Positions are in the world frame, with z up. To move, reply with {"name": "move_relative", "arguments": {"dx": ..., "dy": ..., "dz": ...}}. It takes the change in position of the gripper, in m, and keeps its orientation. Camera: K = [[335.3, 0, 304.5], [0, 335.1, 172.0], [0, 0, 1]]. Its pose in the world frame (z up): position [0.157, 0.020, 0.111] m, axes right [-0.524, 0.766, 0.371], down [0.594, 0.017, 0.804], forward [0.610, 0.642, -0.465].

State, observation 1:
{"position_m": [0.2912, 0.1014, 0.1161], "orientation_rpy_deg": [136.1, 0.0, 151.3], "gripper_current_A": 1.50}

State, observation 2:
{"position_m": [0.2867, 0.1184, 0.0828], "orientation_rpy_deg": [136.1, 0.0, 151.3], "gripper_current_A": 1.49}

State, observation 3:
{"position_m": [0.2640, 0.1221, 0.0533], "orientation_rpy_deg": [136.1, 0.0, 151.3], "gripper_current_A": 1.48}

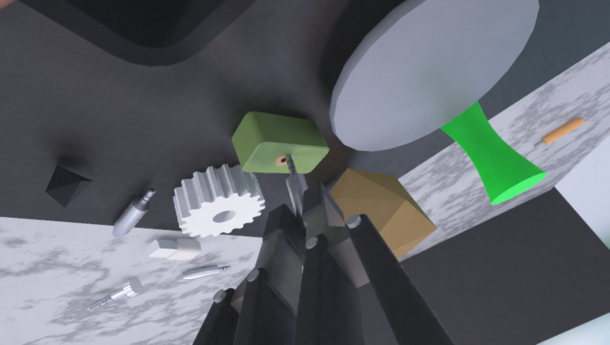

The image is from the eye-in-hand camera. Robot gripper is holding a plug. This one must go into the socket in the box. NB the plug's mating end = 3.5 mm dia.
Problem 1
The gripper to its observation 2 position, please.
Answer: {"name": "move_relative", "arguments": {"dx": 0.0227, "dy": -0.0037, "dz": 0.0295}}
